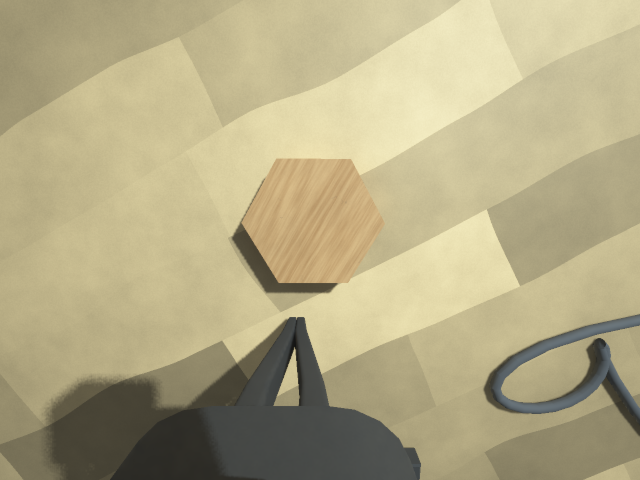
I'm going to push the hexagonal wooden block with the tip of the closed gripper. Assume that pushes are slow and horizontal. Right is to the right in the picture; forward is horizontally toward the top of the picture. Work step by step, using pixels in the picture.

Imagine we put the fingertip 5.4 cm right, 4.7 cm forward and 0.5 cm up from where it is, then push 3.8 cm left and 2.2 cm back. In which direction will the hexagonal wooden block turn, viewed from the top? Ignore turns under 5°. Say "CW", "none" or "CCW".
Center of mass: (313, 222)
Path: (383, 259) to (321, 293)
Looking along the push, its line passes 4.1 cm left of the center of mass.
Pushing on the left turns it clockwise.
Answer: CW
